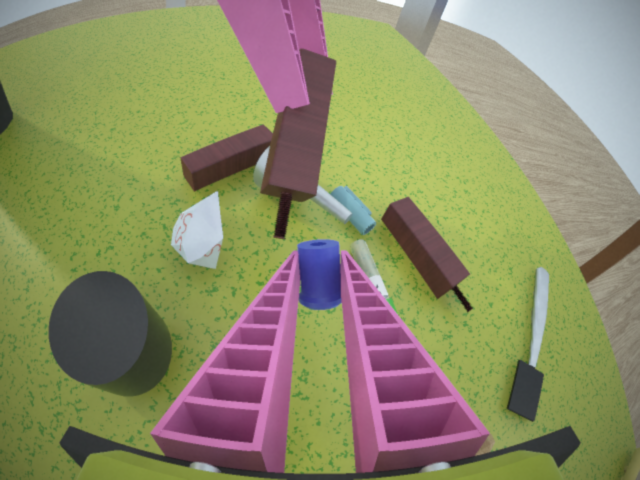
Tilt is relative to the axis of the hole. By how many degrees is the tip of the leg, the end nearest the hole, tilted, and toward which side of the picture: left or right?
14° to the left
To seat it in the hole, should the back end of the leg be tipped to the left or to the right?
left
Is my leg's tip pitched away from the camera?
No.
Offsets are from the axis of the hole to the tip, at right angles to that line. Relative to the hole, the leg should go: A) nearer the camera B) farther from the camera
A
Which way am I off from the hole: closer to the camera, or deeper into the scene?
Deeper into the scene.
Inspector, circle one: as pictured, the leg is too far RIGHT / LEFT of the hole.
Left
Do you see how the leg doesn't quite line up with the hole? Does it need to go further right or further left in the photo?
It needs to go further right.
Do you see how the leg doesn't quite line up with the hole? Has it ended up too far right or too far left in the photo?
It's ended up too far left.
